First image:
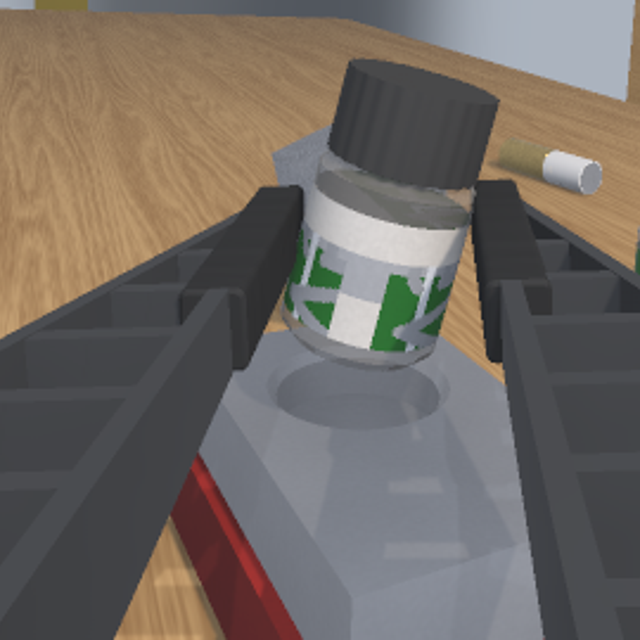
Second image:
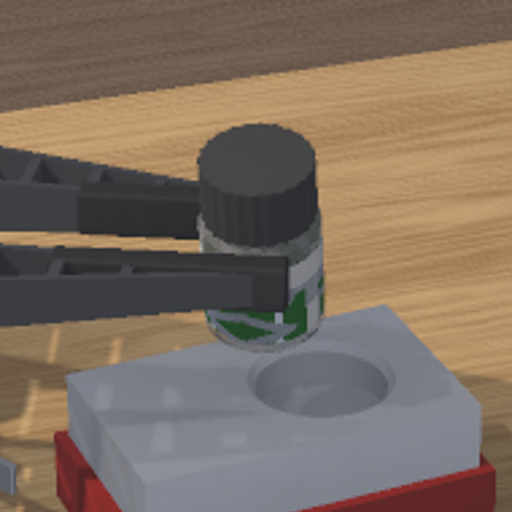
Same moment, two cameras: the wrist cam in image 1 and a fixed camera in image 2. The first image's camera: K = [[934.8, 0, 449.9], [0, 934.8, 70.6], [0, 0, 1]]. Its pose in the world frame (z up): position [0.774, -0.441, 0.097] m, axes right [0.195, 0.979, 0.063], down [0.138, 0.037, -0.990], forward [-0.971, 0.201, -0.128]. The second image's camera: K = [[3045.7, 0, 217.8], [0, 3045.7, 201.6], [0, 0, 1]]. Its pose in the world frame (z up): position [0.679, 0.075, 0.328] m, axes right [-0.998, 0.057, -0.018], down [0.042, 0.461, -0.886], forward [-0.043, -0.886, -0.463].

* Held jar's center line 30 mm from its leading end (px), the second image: (258, 197)

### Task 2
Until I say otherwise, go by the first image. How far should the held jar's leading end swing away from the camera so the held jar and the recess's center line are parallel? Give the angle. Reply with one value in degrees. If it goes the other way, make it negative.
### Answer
-1

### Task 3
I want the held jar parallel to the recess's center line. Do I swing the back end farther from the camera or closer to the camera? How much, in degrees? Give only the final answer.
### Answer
Farther, 1°
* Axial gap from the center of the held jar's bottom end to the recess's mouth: 12 mm

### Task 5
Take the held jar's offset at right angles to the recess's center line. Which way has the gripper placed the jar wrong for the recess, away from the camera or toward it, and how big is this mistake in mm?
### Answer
Toward the camera, 11 mm.

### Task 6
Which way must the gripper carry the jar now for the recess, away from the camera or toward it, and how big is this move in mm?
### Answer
Away from the camera, 11 mm.
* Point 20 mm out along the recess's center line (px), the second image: (320, 286)
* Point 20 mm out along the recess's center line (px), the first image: (365, 260)
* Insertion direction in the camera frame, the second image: [0.02, 0.89, 0.46]
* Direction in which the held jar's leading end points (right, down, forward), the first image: [-0.26, 0.96, 0.13]
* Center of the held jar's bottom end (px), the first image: (355, 337)
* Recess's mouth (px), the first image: (359, 383)

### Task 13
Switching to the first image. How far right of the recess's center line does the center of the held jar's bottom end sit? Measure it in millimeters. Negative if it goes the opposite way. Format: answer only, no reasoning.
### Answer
-1

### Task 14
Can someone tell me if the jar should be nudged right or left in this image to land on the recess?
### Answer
It should be nudged right.
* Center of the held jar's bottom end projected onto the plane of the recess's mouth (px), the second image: (266, 374)
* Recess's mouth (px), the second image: (321, 378)
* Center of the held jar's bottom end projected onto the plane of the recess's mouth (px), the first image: (351, 416)

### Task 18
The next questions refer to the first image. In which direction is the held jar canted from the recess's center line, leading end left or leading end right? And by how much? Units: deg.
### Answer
Left, 11°
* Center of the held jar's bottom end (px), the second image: (265, 320)
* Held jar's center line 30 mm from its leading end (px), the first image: (408, 140)
